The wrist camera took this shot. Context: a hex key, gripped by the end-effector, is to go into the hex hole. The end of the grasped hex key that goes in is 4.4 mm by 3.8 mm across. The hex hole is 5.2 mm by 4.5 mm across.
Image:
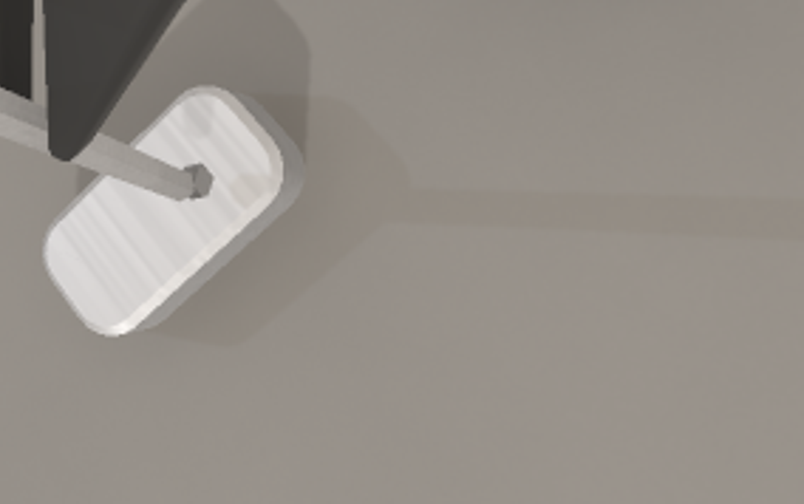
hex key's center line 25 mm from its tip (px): x=111, y=157
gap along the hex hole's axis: 4.6 mm
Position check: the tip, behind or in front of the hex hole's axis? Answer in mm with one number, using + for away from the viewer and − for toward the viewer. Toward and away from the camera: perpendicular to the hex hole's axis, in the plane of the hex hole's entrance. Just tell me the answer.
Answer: 0.3
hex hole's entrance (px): x=196, y=181
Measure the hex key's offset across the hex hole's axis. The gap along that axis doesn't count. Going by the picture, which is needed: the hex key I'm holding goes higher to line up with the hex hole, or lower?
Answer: higher
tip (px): x=179, y=185
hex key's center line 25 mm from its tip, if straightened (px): x=87, y=181
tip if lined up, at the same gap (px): x=182, y=180
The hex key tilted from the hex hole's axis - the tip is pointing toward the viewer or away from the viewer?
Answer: away
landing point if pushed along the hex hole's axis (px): x=193, y=186
